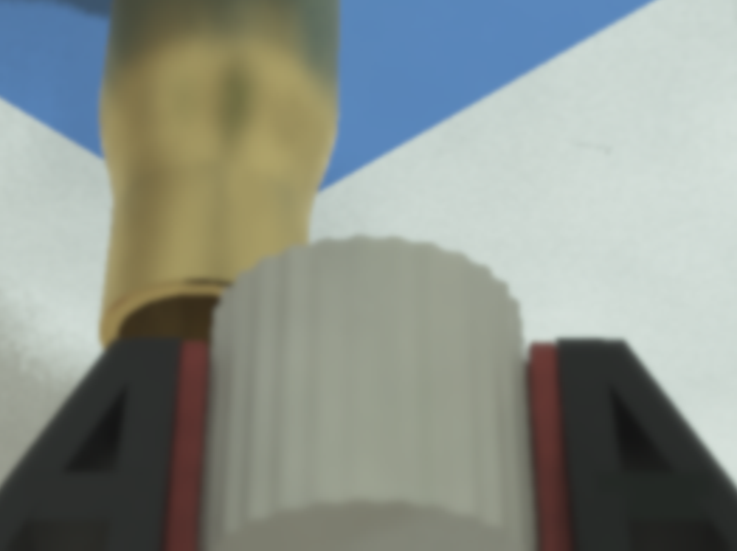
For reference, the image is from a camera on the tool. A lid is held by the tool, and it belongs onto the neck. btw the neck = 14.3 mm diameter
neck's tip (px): (202, 341)
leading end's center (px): (368, 325)
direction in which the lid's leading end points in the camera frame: [0.00, -0.69, 0.72]
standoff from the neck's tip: 6.1 mm
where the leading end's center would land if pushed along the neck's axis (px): (368, 243)
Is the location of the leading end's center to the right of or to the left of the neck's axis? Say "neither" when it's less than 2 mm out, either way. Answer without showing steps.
right
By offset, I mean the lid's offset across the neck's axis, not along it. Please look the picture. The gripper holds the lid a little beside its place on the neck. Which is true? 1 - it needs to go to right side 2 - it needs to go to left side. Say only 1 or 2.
2
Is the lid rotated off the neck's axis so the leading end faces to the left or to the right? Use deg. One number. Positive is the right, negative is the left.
0
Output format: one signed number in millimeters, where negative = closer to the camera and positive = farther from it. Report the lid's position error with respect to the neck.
-12.1
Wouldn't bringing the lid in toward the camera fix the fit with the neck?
No
